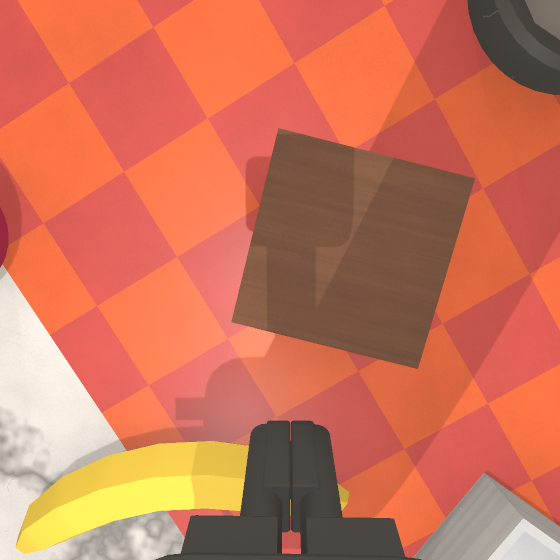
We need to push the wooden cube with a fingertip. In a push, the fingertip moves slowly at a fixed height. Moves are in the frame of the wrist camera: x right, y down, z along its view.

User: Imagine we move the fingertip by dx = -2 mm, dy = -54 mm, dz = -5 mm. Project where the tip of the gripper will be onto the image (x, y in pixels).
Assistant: (286, 294)

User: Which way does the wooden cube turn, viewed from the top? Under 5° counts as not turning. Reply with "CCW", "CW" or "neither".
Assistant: CW
